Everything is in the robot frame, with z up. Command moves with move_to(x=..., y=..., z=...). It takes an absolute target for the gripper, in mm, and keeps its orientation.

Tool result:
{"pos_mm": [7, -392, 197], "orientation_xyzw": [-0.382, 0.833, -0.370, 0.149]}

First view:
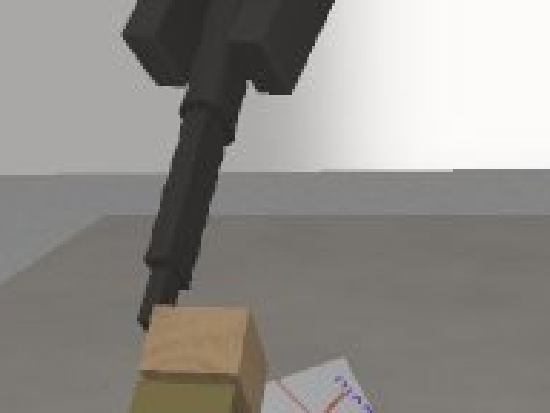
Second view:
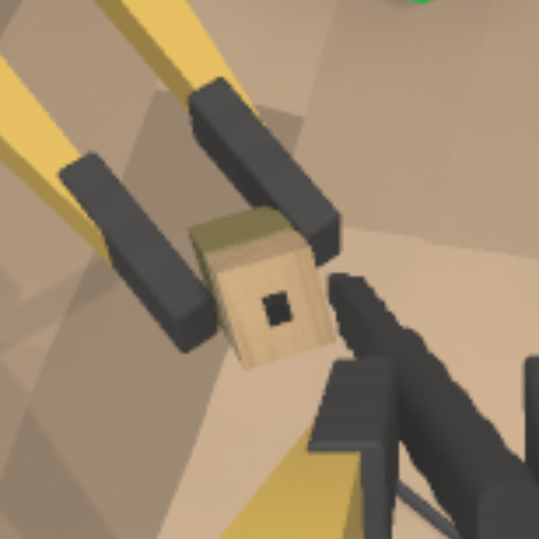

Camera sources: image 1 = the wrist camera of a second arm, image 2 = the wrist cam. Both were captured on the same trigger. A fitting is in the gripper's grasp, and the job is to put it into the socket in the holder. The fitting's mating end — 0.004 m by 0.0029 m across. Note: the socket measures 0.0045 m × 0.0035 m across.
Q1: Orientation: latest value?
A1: [-0.382, 0.833, -0.370, 0.149]
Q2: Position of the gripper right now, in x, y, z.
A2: [7, -392, 197]
